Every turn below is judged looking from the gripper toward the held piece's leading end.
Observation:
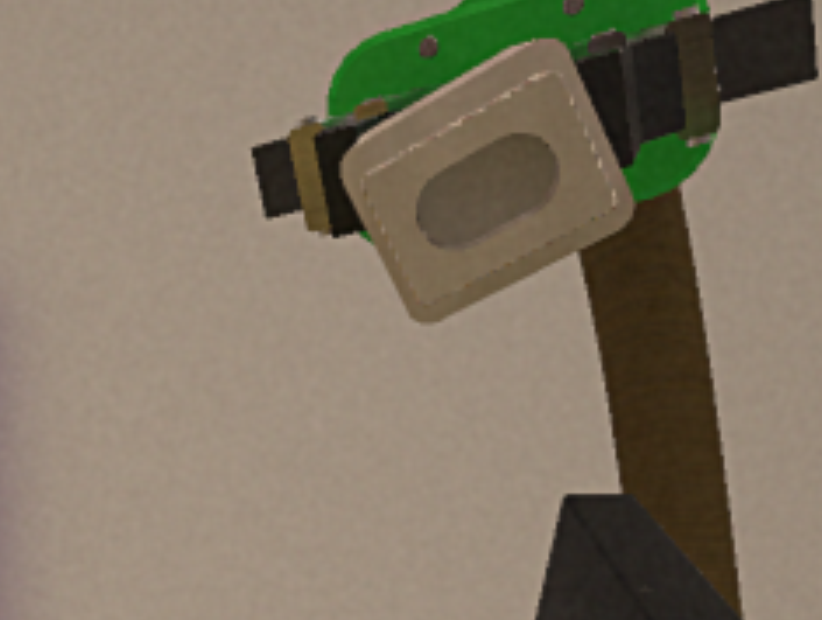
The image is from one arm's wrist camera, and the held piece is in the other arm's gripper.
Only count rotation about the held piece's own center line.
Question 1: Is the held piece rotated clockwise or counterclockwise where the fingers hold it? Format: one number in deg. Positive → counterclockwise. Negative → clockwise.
-15.2
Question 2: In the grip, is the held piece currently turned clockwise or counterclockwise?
Clockwise
